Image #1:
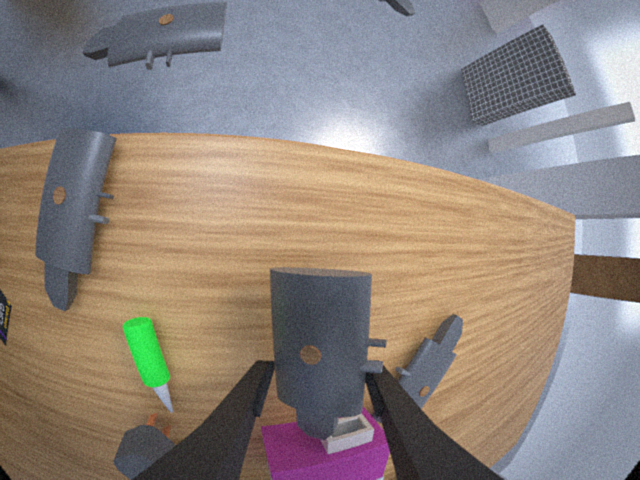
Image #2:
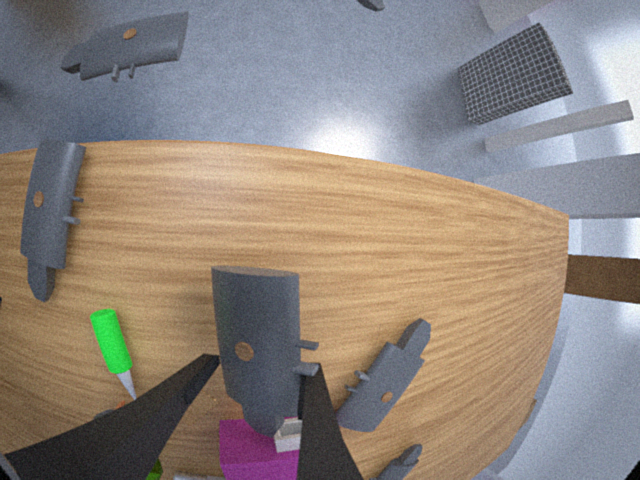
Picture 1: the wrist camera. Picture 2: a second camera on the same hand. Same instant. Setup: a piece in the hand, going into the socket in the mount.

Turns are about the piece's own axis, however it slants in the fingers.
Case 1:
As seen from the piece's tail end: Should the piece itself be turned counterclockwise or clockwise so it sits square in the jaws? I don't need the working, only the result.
Counterclockwise

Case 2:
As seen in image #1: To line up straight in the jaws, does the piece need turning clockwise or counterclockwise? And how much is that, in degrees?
20 deg counterclockwise

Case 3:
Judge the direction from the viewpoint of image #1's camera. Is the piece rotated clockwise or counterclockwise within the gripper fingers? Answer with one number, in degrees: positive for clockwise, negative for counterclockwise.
20

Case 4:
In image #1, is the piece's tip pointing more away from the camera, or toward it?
Away
